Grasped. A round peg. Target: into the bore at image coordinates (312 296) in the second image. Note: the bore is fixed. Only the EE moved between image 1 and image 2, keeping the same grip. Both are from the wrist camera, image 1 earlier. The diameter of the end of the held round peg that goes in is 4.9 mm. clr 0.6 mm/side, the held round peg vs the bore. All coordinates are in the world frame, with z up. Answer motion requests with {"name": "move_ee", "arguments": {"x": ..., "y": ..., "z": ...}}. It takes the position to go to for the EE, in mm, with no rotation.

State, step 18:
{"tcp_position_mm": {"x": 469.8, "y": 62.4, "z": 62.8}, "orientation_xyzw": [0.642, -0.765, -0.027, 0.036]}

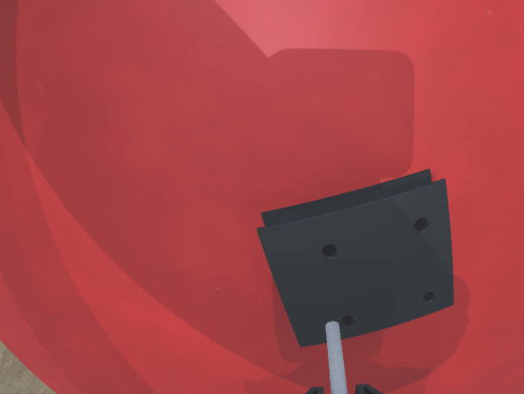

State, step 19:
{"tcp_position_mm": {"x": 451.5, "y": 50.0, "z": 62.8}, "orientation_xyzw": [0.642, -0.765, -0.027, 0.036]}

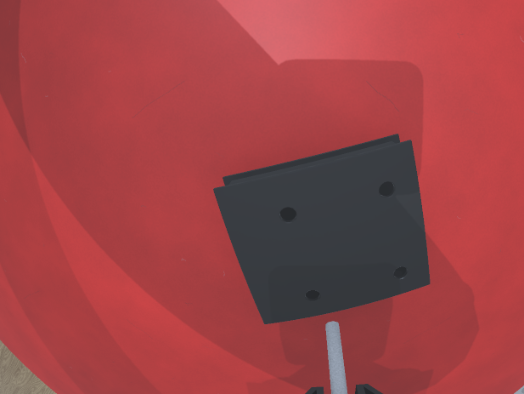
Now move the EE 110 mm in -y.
{"name": "move_ee", "arguments": {"x": 451.5, "y": -60.0, "z": 62.8}}
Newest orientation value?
[0.642, -0.765, -0.027, 0.036]
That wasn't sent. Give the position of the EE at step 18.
{"x": 469.8, "y": 62.4, "z": 62.8}
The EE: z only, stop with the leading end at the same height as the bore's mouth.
{"name": "move_ee", "arguments": {"x": 451.5, "y": 50.0, "z": 44.4}}
